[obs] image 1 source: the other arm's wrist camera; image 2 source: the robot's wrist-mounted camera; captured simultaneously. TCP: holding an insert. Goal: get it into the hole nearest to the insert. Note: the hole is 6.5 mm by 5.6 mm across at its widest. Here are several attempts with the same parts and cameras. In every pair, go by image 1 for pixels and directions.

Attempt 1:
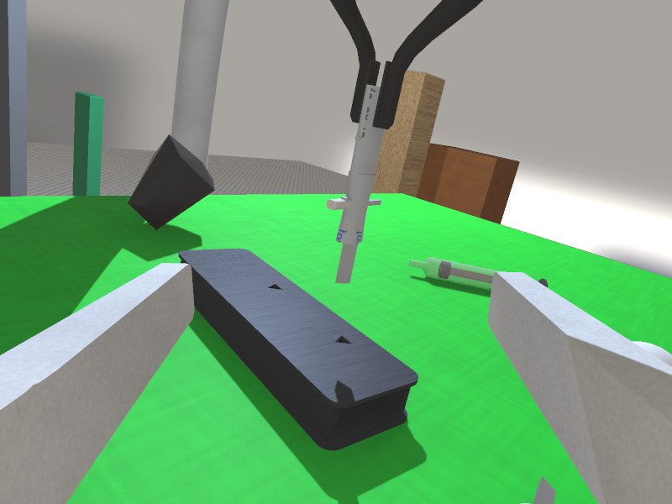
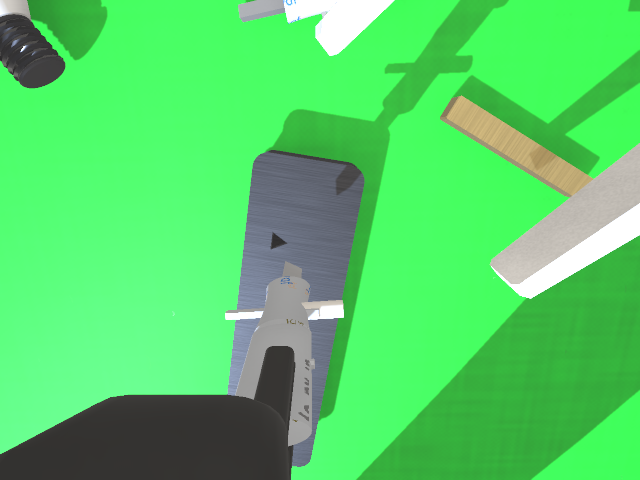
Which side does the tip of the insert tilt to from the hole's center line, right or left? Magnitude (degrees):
1 deg right
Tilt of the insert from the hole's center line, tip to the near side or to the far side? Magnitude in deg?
1 deg to the far side
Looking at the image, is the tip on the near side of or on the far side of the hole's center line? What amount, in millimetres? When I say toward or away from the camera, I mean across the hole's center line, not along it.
5.1 mm to the near side
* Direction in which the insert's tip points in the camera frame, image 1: [-0.18, 0.93, 0.31]

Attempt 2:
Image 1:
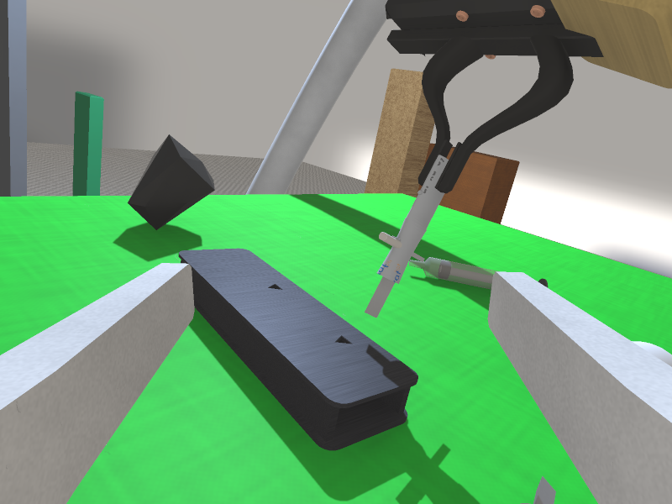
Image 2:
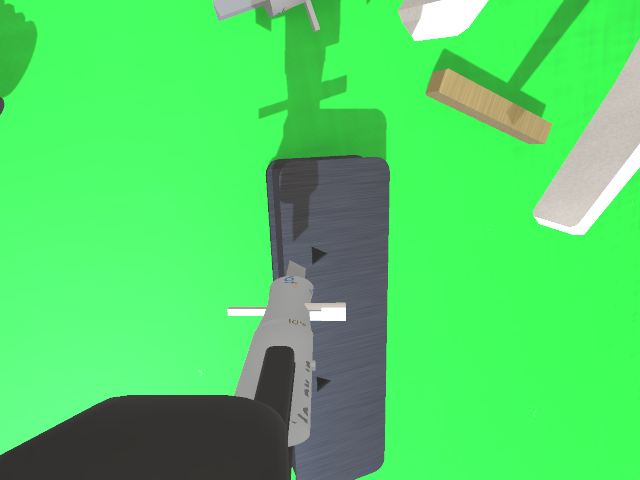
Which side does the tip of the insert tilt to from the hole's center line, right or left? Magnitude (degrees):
14 deg left
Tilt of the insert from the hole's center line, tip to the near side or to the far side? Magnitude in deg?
16 deg to the near side
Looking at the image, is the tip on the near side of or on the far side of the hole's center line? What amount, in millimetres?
8.4 mm to the far side
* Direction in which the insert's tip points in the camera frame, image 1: [-0.45, 0.89, 0.04]

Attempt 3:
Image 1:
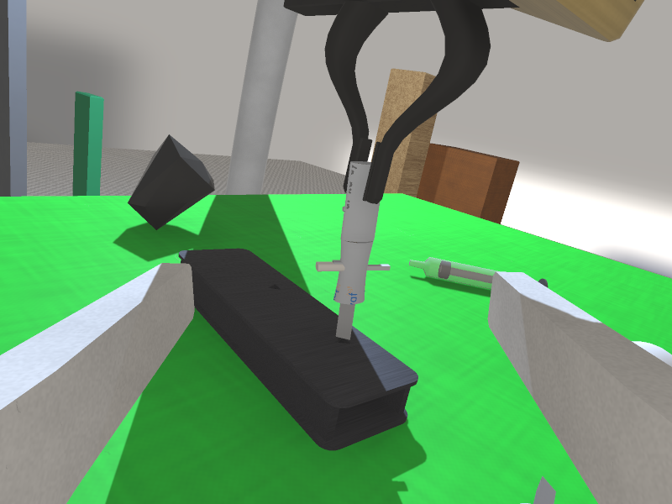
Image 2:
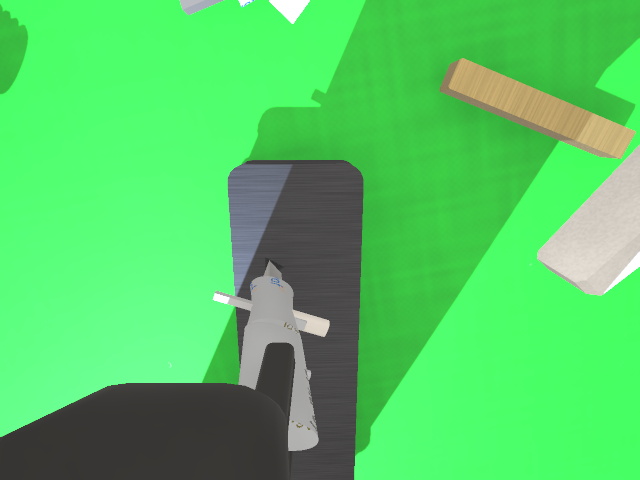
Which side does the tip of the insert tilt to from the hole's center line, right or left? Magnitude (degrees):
4 deg right
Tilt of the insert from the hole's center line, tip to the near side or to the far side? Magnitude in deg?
4 deg to the far side
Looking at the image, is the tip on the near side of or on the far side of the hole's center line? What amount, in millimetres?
0.1 mm to the far side
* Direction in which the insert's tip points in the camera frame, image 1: [-0.12, 0.93, 0.36]

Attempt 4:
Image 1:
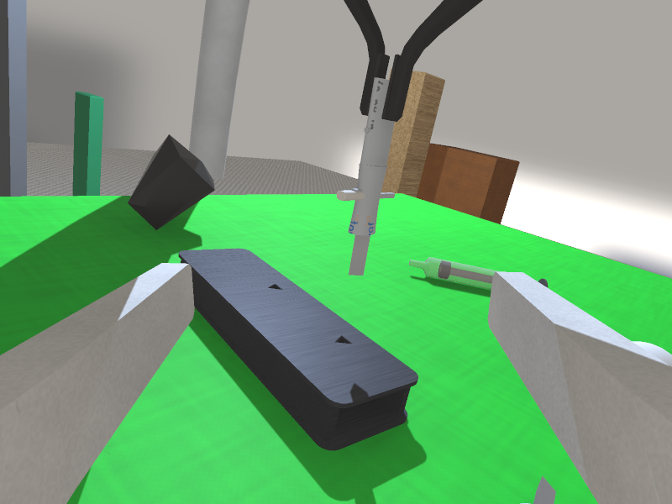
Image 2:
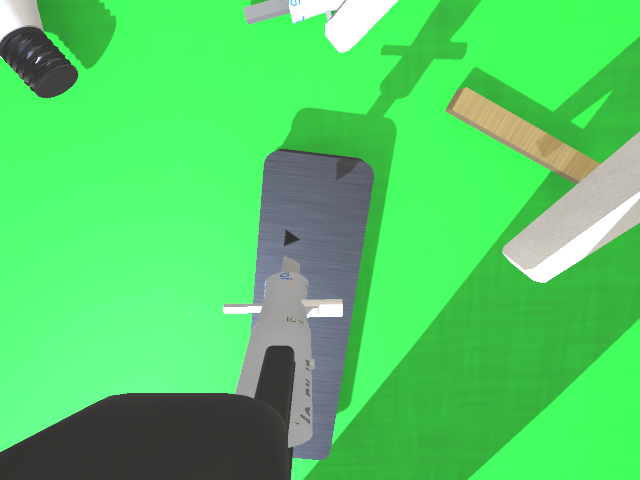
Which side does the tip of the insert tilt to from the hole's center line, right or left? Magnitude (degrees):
2 deg right
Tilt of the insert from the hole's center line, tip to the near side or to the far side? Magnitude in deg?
0 deg
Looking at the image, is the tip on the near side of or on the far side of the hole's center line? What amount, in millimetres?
1.6 mm to the near side
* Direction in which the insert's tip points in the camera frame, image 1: [-0.15, 0.94, 0.30]

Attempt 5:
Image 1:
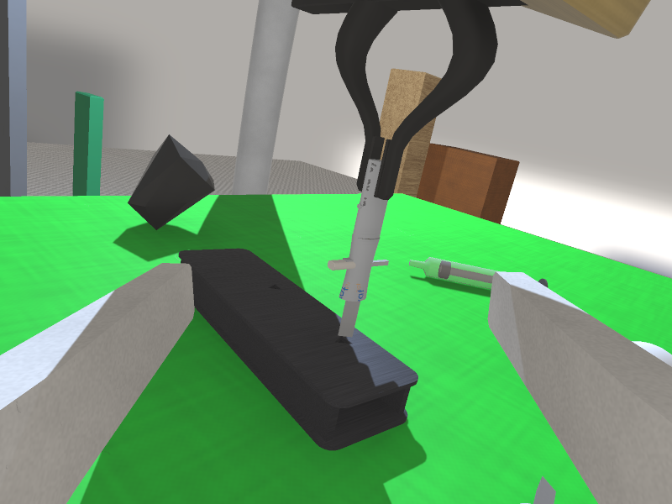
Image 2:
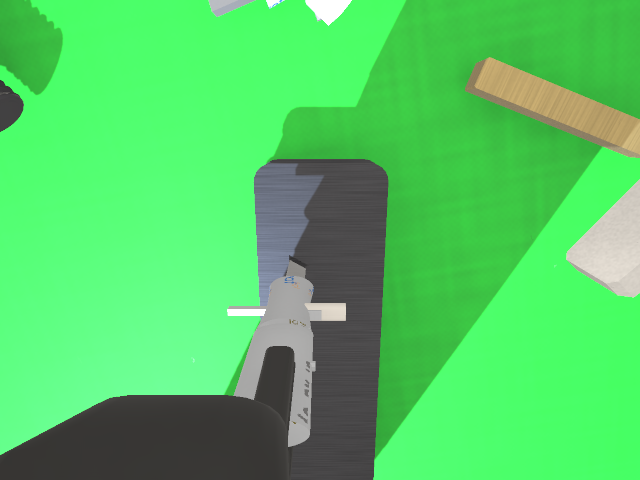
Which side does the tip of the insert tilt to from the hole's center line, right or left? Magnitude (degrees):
0 deg
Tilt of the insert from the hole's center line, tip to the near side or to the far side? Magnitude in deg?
0 deg
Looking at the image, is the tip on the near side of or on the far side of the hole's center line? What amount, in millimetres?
0.0 mm
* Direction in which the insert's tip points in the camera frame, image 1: [-0.19, 0.94, 0.29]

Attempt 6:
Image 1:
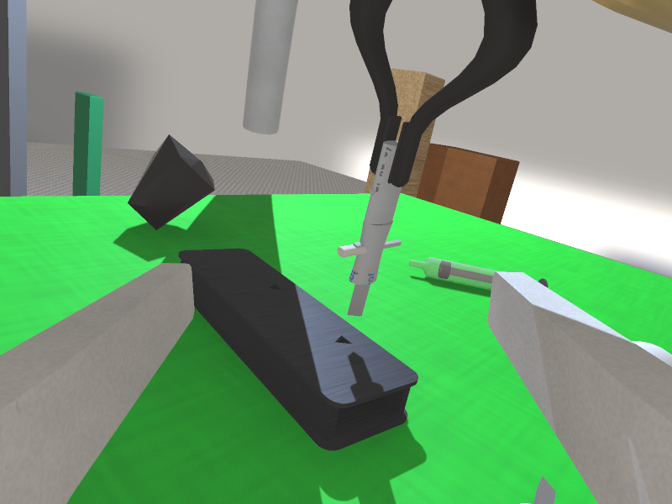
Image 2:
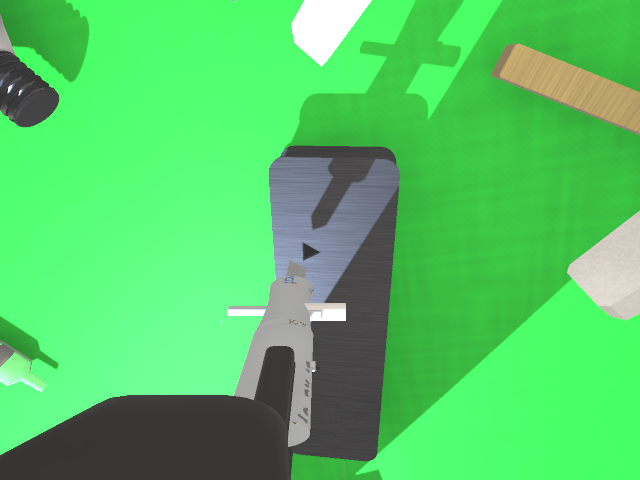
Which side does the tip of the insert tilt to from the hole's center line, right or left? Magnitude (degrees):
2 deg left
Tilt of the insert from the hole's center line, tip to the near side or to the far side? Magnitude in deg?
11 deg to the far side
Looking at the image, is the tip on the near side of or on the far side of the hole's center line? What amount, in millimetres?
2.1 mm to the far side
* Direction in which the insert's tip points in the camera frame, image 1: [-0.19, 0.86, 0.47]
